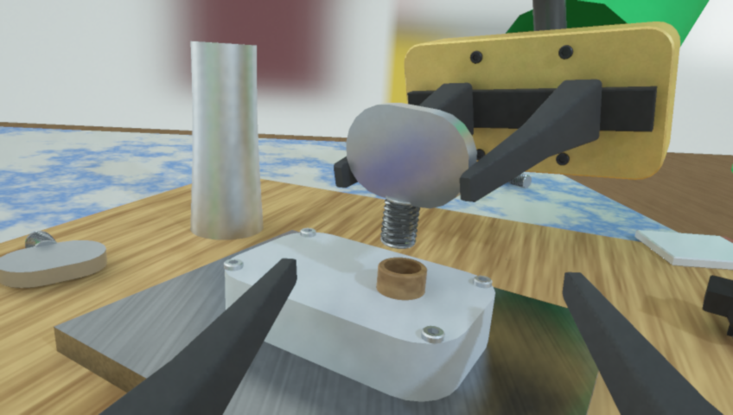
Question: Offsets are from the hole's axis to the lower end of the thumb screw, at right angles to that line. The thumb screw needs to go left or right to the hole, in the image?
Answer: Right

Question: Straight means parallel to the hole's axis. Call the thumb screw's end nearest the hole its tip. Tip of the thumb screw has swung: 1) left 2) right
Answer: 1

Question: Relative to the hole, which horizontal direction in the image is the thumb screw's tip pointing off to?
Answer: Left

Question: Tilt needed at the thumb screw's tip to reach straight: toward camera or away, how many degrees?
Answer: Toward, 3°

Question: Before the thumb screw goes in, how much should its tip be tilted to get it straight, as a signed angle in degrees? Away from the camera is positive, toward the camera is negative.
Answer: -3°

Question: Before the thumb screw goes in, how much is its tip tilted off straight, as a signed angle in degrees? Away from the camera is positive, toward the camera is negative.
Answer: +3°
